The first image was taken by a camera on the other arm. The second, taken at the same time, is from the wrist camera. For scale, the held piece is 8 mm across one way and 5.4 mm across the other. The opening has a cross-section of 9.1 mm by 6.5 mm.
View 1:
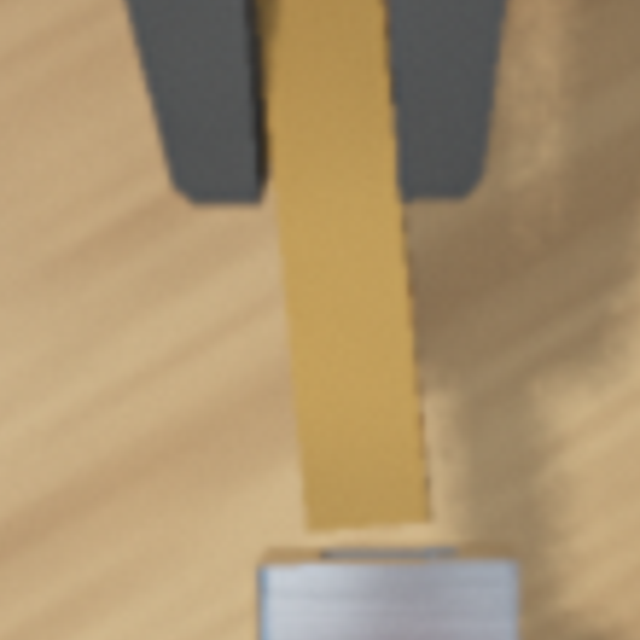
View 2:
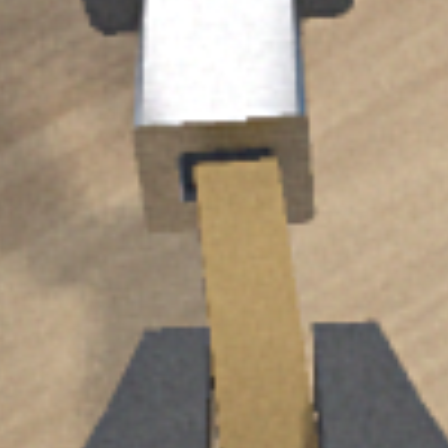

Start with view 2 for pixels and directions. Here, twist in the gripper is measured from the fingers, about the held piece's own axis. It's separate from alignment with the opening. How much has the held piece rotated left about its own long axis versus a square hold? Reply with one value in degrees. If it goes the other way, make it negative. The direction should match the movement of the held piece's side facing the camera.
0
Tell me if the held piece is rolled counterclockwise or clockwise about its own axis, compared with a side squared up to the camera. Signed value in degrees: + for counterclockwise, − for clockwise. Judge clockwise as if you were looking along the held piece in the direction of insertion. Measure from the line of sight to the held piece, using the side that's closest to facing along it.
-3
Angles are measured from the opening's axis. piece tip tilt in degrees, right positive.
-4
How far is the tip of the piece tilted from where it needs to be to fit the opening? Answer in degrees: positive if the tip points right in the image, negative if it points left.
-4°
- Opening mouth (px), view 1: [388, 553]
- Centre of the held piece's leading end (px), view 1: [370, 526]
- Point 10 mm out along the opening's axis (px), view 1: [385, 402]
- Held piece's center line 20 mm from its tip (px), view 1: [342, 222]
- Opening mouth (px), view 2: [225, 175]
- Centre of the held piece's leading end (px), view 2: [236, 181]
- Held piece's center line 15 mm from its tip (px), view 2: [250, 297]
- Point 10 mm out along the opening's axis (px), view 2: [226, 247]
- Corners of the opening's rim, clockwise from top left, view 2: [175, 153], [269, 147], [274, 196], [182, 202]
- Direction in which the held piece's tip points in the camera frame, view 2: [-0.12, -0.68, 0.73]
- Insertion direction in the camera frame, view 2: [-0.05, -0.65, 0.76]
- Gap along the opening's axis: 2 mm
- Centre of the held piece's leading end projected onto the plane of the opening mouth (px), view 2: [236, 169]
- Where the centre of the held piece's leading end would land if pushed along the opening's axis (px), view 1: [371, 554]
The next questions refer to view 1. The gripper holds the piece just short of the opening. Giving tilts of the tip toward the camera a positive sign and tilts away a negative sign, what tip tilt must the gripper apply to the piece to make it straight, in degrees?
-3°
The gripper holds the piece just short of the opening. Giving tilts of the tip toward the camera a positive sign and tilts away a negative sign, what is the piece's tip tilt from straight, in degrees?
+3°
